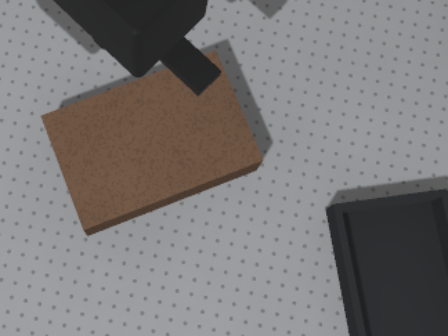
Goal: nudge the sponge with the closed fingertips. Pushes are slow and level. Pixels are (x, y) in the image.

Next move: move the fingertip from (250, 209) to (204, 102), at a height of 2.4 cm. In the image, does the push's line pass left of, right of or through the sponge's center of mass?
Right of it

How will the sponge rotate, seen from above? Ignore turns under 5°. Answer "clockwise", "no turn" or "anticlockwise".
anticlockwise
